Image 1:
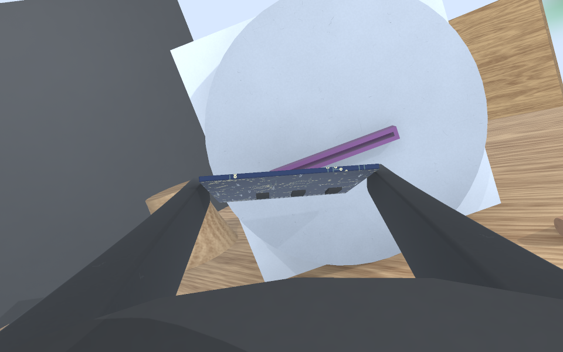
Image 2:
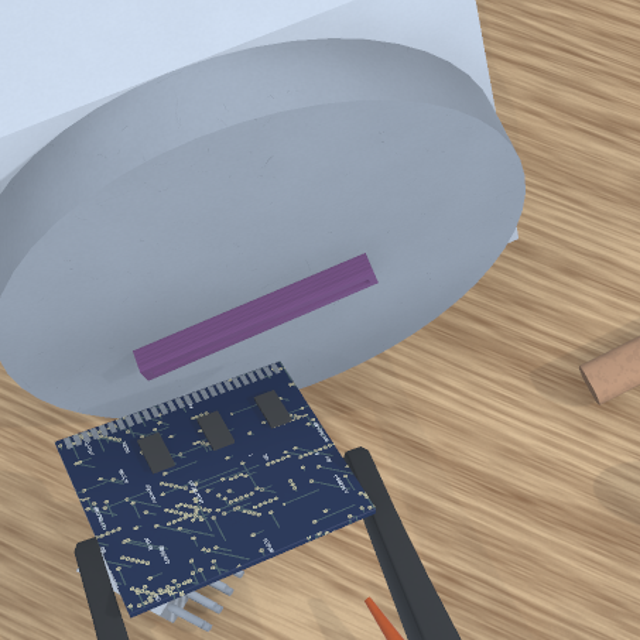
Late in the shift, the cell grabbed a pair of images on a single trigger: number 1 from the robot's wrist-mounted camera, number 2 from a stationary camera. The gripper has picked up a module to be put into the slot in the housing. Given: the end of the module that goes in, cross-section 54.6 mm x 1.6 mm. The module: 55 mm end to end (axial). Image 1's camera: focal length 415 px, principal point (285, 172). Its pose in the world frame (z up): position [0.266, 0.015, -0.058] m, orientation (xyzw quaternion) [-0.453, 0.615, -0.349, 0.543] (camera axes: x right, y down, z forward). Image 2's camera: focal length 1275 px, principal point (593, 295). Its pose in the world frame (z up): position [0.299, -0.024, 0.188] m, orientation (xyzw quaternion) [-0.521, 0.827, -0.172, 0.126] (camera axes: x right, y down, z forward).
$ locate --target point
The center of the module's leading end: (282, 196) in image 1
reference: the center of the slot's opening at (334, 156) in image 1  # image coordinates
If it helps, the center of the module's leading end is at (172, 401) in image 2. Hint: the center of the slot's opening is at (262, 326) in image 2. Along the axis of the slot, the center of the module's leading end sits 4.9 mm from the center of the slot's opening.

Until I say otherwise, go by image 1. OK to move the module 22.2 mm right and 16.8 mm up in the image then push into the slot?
No. Swing the module's rear end 3° left and 21° down in the image, pivoting on its leading end. Turn it 16° counterclockwise, as seen from its rear end. Then make that move, and slide it straight in.
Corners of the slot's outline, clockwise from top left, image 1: (275, 175), (392, 132), (393, 136), (276, 179)
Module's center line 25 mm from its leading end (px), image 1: (285, 187)
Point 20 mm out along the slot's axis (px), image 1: (339, 163)
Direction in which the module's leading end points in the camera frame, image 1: [-0.05, 0.19, 0.98]
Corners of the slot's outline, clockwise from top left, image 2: (151, 371), (367, 279), (368, 283), (154, 374)
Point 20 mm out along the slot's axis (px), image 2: (290, 398)
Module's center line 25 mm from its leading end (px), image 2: (208, 469)
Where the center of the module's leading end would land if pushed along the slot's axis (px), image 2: (165, 384)
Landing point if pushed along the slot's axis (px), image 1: (283, 193)

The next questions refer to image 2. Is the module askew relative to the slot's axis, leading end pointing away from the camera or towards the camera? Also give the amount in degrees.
20° away

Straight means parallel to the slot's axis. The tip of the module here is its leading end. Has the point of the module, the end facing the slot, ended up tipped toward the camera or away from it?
Away from it
